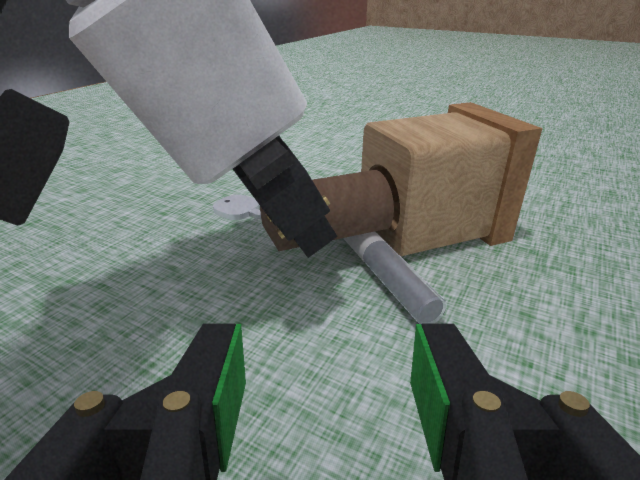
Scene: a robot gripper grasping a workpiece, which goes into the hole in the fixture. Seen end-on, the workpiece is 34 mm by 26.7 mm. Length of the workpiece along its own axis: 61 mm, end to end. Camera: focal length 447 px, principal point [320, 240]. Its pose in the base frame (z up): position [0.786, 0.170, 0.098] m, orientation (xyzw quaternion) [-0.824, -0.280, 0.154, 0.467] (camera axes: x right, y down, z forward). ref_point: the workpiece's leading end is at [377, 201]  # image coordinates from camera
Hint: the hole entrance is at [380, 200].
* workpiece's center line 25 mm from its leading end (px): [335, 208]
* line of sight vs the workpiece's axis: 62°
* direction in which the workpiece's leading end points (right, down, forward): [0.92, -0.19, 0.33]
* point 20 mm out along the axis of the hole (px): [347, 206]
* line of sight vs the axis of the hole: 62°
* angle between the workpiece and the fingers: 60°
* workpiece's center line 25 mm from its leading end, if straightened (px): [335, 208]
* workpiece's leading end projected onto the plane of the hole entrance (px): [382, 200]

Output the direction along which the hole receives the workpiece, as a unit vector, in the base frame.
[0.50, 0.86, 0.00]

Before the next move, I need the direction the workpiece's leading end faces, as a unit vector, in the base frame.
[0.50, 0.86, 0.00]

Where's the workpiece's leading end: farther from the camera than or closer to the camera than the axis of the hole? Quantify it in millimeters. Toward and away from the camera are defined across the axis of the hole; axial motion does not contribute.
1 mm closer

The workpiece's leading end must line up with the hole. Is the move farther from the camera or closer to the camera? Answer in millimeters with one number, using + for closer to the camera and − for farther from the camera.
-1
